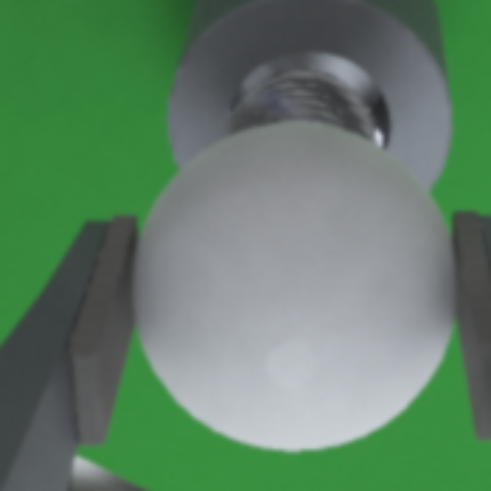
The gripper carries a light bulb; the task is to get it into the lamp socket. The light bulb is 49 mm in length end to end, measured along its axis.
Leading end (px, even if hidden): (302, 139)
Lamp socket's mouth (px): (309, 127)
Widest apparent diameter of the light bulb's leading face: 141 px
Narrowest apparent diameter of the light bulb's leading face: 131 px
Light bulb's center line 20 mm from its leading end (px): (298, 214)
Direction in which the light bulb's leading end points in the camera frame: [-0.01, -0.36, 0.93]
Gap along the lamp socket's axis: 3.0 mm
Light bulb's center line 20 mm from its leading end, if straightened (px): (295, 231)
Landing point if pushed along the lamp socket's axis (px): (303, 127)
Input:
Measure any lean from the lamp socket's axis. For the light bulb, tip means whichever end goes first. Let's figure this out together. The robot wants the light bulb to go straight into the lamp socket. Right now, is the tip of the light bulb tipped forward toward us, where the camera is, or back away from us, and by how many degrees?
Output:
Back away from us, 5 degrees.
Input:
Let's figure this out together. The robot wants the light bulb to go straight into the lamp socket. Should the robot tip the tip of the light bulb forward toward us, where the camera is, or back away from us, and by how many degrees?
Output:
Forward toward us, 5 degrees.
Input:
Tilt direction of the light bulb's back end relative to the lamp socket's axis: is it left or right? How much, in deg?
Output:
1° right
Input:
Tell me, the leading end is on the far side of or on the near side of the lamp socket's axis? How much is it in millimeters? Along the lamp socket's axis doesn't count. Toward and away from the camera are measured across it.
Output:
0.1 mm to the far side
